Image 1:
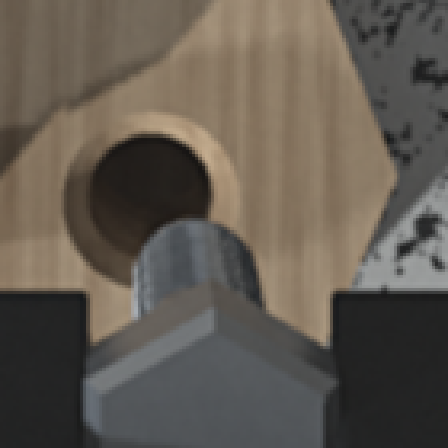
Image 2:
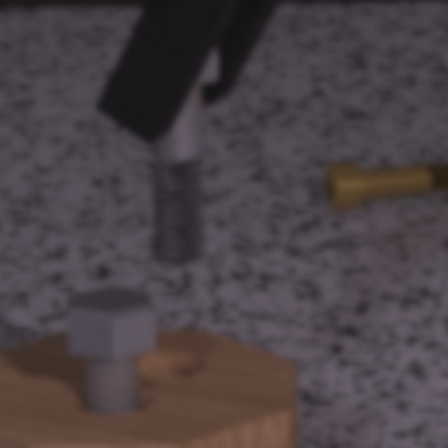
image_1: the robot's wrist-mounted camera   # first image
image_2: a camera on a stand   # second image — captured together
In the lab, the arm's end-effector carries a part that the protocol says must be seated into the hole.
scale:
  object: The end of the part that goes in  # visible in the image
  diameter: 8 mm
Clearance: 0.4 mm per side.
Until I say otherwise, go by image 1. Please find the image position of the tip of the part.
(196, 279)
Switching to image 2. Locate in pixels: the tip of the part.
(179, 261)
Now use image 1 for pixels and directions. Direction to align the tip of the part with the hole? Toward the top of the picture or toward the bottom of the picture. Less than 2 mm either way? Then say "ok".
ok
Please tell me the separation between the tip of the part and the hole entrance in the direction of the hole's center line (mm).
15.5
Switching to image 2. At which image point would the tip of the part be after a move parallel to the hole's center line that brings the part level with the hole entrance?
(182, 360)
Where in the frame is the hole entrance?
(165, 364)
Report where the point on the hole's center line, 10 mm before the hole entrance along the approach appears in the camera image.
(163, 300)
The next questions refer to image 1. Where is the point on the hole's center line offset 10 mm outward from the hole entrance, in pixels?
(151, 235)
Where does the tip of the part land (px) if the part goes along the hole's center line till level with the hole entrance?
(191, 223)
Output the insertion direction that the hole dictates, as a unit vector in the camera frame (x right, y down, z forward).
[-0.03, 0.03, 1.00]
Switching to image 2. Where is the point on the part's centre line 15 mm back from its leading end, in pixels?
(176, 164)
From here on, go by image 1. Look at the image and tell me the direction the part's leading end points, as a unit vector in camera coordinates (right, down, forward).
[-0.03, 0.03, 1.00]
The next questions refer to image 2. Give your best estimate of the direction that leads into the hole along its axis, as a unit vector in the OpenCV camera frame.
[0.02, 0.98, 0.19]
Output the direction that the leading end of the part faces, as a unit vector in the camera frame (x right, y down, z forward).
[0.02, 0.98, 0.19]
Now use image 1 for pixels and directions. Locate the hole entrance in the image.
(150, 201)
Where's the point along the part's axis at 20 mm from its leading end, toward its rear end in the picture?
(203, 370)
